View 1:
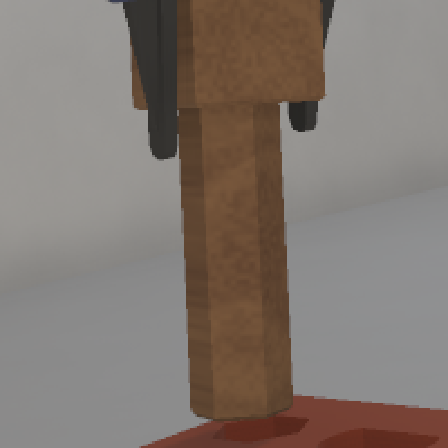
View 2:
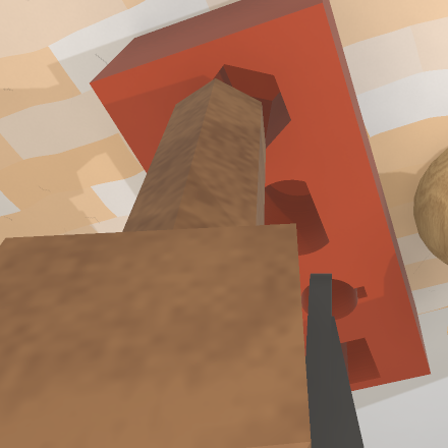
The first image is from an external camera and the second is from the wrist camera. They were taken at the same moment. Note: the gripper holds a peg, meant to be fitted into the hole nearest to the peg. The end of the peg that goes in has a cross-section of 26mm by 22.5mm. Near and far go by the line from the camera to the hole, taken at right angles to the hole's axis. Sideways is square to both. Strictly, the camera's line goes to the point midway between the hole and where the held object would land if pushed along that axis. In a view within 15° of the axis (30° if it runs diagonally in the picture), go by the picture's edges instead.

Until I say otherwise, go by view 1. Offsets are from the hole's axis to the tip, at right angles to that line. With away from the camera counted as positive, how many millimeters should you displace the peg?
4.2 mm
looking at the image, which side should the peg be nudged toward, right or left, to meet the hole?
right
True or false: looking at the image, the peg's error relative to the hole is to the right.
False
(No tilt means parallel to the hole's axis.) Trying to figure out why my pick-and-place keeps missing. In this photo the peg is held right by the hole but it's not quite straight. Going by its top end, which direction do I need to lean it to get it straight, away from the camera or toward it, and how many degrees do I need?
Toward the camera, 3°
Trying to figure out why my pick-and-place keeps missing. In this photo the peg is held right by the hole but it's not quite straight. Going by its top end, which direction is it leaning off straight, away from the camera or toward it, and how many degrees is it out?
Away from the camera, 3°
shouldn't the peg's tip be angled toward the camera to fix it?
no
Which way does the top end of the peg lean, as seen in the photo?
Right
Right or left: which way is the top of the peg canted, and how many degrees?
Right, 3 degrees
